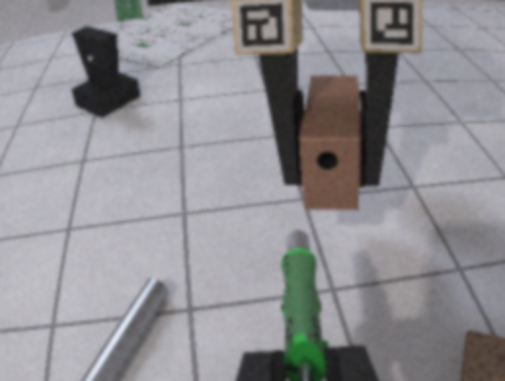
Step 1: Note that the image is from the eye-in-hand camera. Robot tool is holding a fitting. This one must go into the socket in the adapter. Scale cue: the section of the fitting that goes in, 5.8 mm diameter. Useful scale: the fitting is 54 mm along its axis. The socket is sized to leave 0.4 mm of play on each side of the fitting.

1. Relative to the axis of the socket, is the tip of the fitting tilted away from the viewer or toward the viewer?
away
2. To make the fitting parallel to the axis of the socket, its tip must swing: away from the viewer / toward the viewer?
toward
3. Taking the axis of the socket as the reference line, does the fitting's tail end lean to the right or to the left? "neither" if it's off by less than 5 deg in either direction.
right
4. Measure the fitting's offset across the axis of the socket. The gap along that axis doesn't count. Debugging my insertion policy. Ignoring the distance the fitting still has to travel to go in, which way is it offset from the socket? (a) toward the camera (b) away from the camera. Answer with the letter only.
a
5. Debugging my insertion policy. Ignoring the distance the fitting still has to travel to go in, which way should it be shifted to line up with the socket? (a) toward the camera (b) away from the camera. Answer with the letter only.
b
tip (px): (297, 239)
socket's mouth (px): (327, 160)
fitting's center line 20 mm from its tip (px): (300, 292)
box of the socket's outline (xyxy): [316, 151, 338, 169]
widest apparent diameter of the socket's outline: 22 px
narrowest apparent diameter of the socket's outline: 18 px
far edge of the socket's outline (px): (326, 169)
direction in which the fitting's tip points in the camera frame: [-0.01, -0.54, 0.84]
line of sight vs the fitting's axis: 33 deg
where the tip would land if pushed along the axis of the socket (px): (309, 151)
